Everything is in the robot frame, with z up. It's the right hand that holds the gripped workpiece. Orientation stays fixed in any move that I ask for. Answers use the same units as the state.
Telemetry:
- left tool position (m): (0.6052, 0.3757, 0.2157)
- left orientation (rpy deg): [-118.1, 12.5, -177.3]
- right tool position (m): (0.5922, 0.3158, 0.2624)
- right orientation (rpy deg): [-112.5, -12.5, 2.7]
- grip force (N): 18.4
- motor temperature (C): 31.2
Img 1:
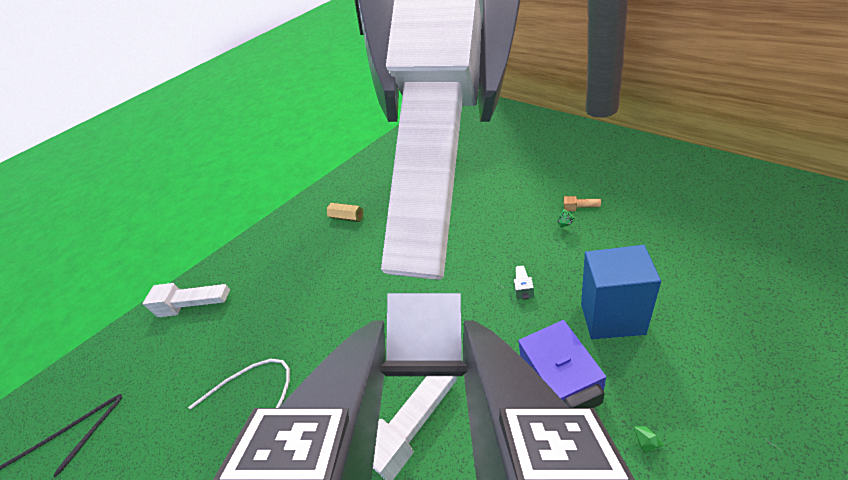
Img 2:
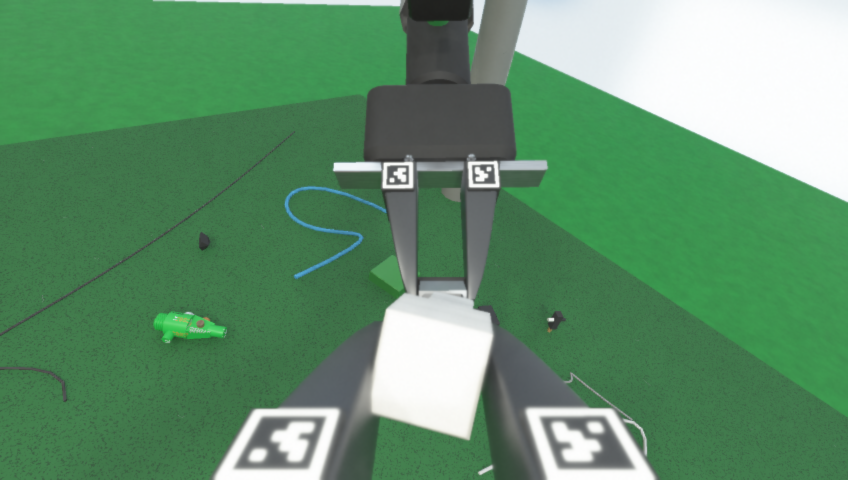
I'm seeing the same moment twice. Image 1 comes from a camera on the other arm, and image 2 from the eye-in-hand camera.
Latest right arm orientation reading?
[-112.5, -12.5, 2.7]
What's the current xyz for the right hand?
(0.5922, 0.3158, 0.2624)
